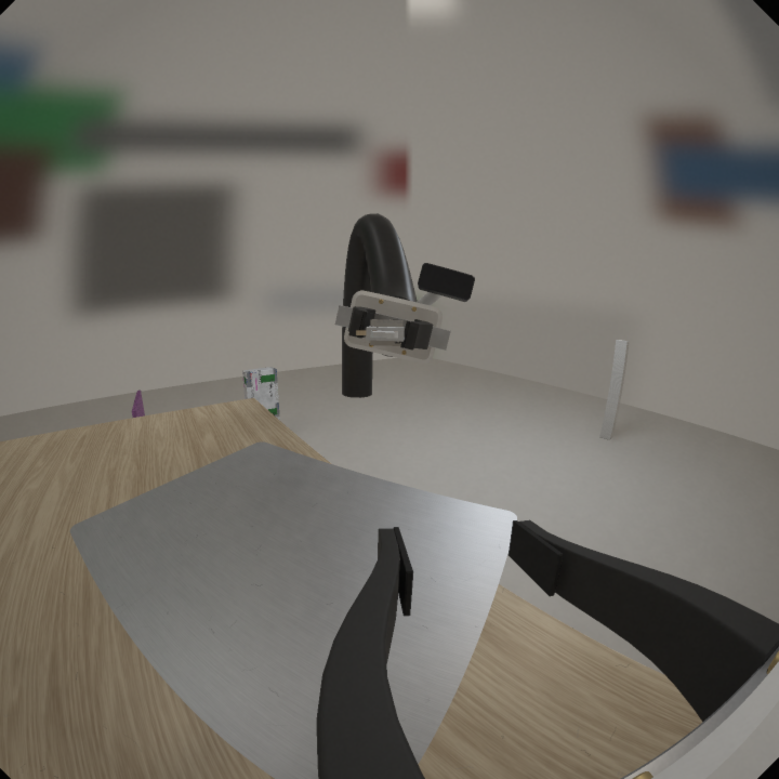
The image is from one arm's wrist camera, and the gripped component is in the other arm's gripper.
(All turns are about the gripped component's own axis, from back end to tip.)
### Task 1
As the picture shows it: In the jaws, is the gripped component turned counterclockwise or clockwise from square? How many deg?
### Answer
11° counterclockwise

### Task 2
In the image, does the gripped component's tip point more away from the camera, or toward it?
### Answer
Toward
